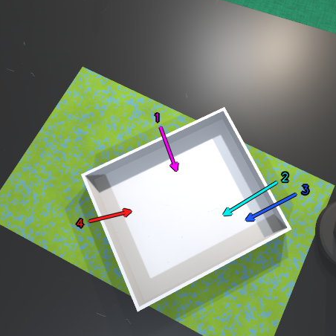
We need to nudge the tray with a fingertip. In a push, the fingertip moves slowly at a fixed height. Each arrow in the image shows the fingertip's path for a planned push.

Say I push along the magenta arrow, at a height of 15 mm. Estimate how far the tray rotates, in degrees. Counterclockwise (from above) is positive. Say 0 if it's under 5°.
0
